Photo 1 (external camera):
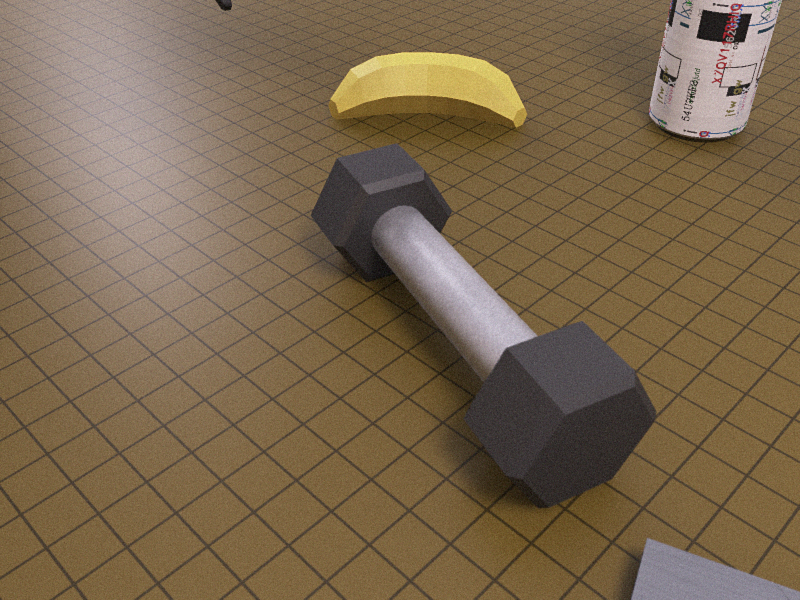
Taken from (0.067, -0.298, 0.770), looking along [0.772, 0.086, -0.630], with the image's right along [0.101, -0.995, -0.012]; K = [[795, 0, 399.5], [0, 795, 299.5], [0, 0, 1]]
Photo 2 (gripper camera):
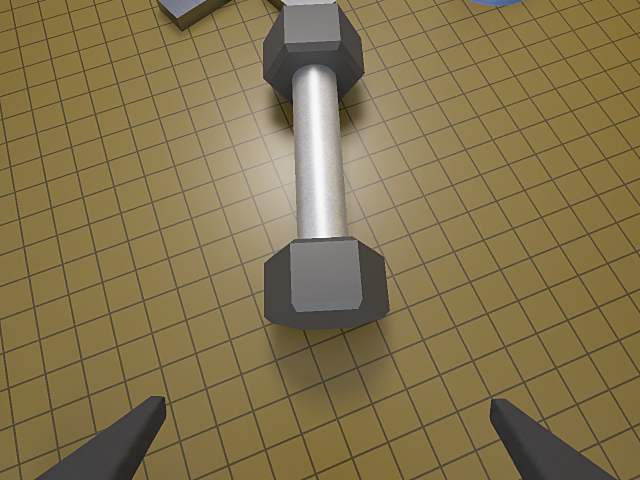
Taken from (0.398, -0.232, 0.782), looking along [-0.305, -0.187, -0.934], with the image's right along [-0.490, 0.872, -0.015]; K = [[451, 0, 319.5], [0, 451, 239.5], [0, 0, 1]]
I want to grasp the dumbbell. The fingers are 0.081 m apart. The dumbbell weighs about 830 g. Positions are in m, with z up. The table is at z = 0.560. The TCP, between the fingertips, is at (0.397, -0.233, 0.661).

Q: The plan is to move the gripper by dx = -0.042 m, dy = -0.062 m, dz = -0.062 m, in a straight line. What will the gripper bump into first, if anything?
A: The dumbbell
